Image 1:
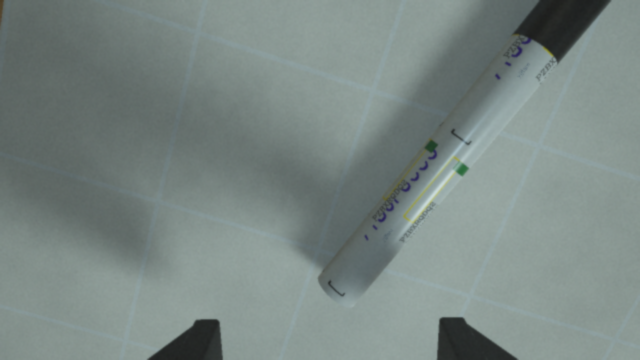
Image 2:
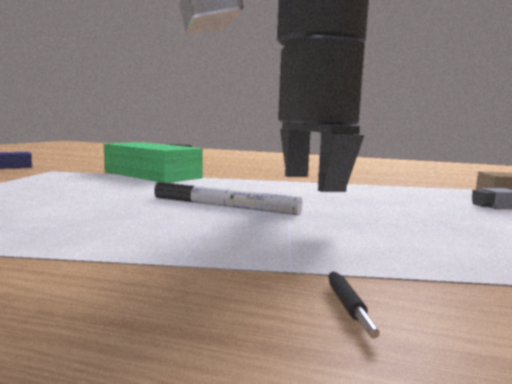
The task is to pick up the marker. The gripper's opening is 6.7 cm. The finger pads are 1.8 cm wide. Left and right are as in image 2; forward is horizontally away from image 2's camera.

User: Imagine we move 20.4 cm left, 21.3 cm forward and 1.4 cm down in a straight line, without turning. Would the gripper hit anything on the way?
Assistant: Yes.
